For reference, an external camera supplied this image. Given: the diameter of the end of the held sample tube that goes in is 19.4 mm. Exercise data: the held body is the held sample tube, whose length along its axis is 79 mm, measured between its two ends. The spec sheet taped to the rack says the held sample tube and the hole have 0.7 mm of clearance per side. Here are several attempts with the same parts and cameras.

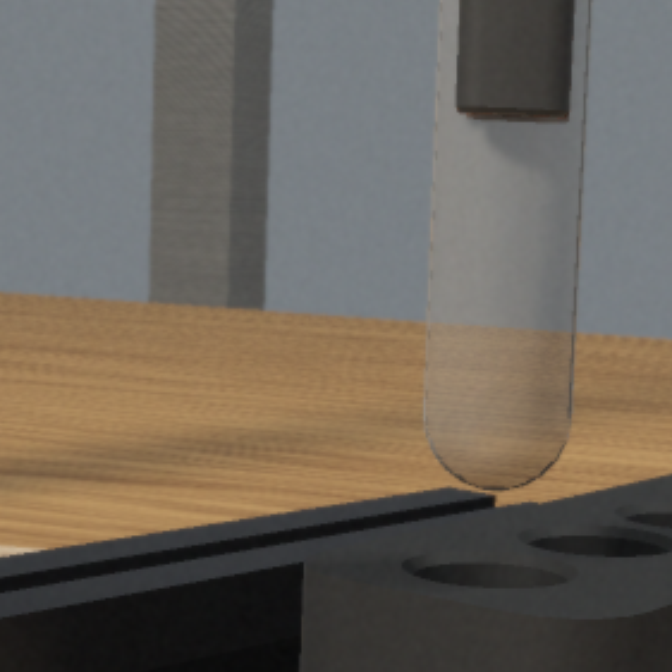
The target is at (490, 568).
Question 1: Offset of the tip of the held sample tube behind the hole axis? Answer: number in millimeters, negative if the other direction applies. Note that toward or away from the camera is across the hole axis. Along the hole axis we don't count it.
0
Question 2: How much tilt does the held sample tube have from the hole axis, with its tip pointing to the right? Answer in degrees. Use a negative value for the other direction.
0.0
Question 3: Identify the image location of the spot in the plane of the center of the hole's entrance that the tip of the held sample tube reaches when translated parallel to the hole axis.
(490, 568)

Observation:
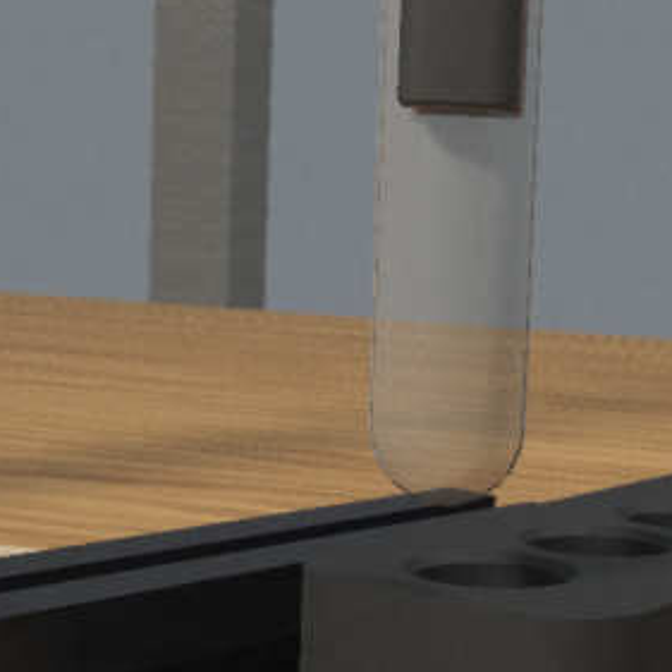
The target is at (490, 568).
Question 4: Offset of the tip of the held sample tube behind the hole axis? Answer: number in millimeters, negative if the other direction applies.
-13
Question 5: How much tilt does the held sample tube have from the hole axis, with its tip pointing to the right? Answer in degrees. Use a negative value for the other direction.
0.2
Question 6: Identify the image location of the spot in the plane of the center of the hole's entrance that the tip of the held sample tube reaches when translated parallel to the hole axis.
(440, 587)
